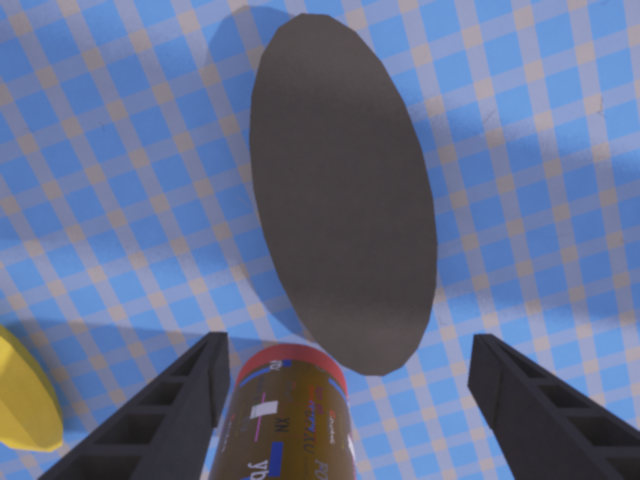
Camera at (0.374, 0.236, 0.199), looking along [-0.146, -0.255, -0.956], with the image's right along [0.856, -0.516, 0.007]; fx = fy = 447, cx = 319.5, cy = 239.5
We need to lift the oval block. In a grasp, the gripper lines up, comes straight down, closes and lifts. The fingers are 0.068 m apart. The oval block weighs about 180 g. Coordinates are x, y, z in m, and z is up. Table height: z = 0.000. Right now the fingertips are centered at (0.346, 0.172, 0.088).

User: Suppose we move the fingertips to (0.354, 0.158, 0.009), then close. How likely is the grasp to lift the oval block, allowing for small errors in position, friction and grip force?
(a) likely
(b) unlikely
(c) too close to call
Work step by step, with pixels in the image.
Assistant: Open fingertips: (293, 278) and (441, 279)
Their height above the table: 0.009 m
Way in: a finger hits the oval block at (290, 273).
Answer: b

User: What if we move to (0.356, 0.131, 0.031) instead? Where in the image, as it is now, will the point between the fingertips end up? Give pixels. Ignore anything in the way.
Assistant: (409, 347)

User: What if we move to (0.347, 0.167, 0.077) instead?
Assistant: (361, 351)

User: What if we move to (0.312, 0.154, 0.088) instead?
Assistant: (284, 455)

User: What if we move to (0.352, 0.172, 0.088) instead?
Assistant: (369, 348)

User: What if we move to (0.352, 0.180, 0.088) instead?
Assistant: (354, 329)

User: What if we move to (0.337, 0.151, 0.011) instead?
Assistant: (345, 310)

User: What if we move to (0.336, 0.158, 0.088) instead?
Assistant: (345, 409)

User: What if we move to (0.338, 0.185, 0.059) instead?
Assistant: (305, 295)
